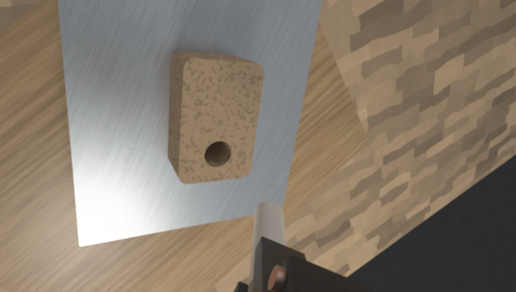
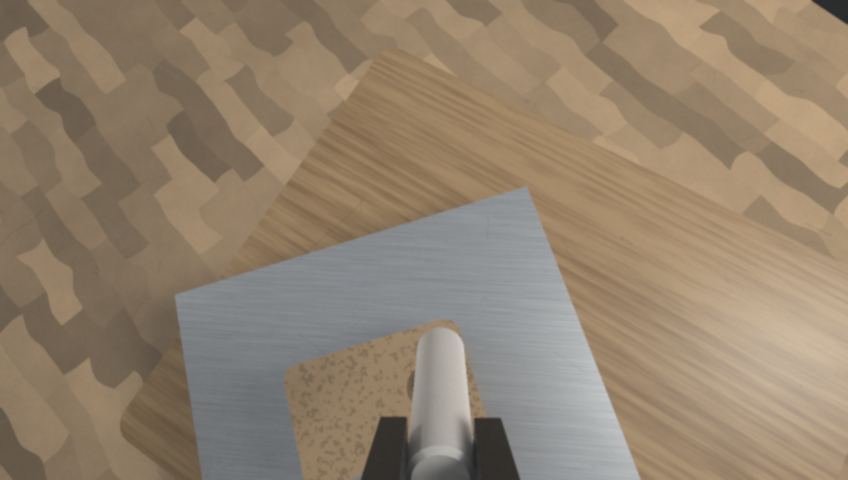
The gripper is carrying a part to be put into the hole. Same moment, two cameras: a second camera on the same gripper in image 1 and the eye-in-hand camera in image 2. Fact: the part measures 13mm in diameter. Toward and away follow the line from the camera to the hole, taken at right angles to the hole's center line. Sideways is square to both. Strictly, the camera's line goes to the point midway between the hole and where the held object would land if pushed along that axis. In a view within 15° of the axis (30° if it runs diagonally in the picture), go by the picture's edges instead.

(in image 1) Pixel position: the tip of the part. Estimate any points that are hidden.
[269, 212]

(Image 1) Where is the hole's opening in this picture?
[218, 154]

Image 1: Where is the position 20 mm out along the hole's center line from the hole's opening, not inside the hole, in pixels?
[231, 169]

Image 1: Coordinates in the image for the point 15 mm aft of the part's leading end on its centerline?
[269, 228]

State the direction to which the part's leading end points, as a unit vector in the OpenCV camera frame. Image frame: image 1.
[0.03, -0.25, 0.97]

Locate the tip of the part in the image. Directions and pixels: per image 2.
[440, 346]

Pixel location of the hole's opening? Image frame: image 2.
[428, 387]

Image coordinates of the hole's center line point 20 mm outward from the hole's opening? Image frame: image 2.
[423, 387]

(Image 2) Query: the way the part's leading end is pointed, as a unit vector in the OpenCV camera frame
[0.03, -0.25, 0.97]

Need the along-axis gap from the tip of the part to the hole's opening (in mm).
47

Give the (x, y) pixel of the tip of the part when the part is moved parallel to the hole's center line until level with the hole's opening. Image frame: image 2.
[446, 356]

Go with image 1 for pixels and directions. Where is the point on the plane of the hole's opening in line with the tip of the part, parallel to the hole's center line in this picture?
[230, 168]

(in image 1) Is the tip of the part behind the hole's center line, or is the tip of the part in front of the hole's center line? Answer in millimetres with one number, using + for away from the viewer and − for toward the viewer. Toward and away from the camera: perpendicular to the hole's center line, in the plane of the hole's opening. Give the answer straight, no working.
13

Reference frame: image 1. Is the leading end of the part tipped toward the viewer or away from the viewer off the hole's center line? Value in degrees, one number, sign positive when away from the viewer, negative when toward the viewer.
25.6

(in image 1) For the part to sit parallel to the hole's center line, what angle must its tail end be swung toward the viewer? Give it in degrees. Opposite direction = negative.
-25.6

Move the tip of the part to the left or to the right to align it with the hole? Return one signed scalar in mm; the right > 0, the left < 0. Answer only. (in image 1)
0

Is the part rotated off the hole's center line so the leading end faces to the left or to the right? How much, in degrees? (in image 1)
17.4° right

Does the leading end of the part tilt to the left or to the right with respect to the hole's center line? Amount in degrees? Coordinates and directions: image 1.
17.4° right

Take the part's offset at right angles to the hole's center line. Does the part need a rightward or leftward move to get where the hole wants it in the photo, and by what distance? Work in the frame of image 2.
Leftward, 7 mm

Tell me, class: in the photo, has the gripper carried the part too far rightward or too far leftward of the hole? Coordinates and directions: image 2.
It has carried it too far rightward.
